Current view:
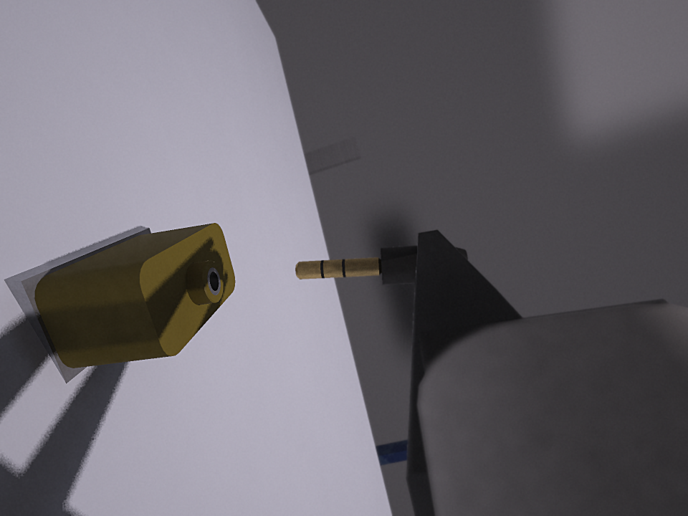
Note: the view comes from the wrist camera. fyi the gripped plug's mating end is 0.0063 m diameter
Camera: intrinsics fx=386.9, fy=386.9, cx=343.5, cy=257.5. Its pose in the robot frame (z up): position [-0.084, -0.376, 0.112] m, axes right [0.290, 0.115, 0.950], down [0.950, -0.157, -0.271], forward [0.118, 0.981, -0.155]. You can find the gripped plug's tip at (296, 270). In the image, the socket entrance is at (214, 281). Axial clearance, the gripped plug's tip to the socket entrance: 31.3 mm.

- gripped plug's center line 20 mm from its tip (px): (352, 267)
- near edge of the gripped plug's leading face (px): (295, 270)
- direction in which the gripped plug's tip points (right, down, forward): [-0.99, 0.05, 0.09]
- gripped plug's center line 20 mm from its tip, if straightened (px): (352, 262)
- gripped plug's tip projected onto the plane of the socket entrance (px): (213, 282)
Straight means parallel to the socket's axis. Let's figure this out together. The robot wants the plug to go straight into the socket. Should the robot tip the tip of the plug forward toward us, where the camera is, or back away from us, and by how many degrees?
Back away from us, 1.7 degrees.
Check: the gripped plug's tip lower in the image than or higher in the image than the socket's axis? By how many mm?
0.4 mm lower
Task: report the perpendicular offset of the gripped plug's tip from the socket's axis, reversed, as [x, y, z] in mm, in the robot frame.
[-0.3, 0.8, 0.0]
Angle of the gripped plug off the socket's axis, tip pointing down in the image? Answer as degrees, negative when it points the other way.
-5.1
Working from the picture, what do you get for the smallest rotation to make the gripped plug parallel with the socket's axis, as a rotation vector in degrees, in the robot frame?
[1, -5, 0]
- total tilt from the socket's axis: 5.4 degrees
